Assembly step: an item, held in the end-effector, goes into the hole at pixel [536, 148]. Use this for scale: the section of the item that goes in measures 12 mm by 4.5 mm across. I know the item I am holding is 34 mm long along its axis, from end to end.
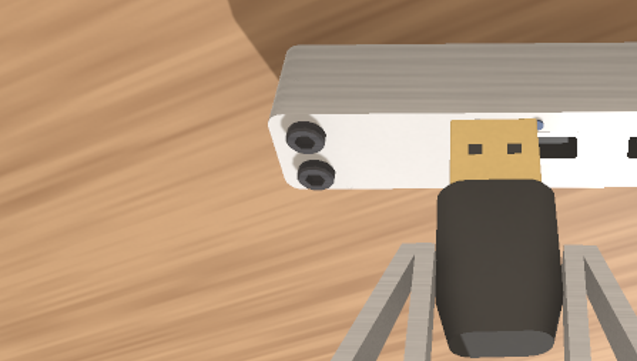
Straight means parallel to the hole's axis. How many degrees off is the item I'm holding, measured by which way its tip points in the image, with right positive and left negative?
-2.5°
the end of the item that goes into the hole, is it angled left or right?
left
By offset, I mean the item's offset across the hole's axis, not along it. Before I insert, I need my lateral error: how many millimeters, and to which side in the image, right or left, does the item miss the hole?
6.4 mm, left
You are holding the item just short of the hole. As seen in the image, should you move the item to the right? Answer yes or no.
Yes
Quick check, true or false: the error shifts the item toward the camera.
True
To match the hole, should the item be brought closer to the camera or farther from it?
Farther
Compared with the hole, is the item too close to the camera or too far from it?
Too close
